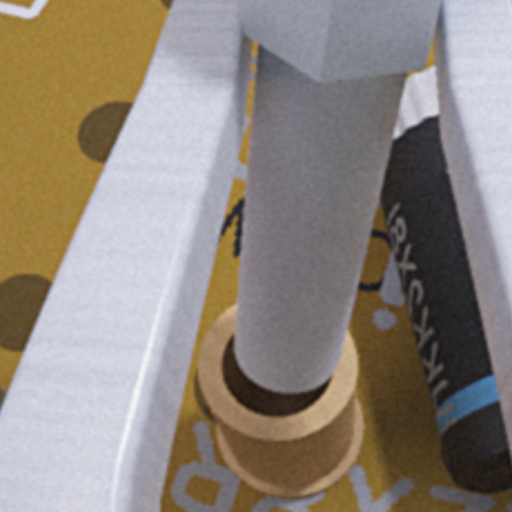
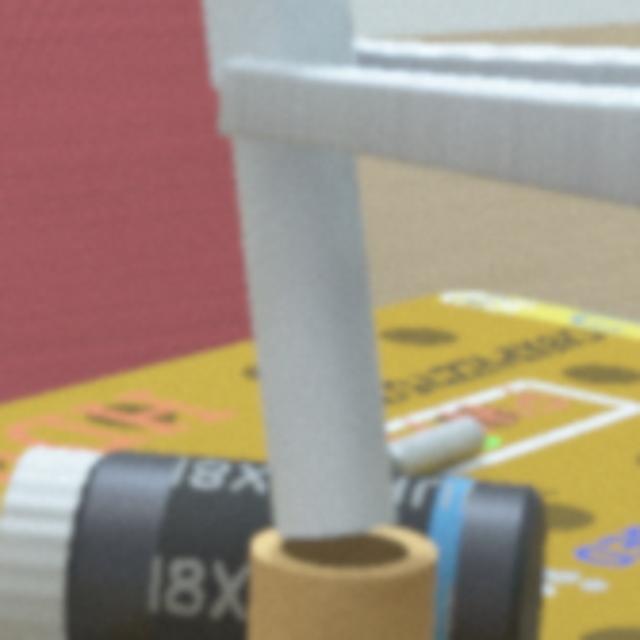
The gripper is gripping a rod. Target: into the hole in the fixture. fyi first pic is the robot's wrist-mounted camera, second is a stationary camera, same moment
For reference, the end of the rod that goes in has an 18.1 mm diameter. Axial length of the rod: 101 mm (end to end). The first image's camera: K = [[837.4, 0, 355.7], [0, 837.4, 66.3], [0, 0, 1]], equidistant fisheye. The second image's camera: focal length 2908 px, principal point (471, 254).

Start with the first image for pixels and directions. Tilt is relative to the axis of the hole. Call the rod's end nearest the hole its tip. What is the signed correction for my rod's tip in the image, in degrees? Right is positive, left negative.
10°
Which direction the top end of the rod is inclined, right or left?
It is inclined to the right.
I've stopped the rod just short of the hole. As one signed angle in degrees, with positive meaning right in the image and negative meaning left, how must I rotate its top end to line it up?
-10°
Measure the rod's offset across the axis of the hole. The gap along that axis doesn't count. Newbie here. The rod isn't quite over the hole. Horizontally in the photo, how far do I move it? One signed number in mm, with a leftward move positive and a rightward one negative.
+2.2 mm
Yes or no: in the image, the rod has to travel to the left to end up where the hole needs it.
Yes
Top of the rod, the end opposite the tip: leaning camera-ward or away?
Away
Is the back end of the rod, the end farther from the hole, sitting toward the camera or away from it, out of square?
Away from it
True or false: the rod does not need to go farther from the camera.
True
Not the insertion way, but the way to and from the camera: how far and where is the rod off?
1.8 mm too far from the camera
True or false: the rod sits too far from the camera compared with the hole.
True
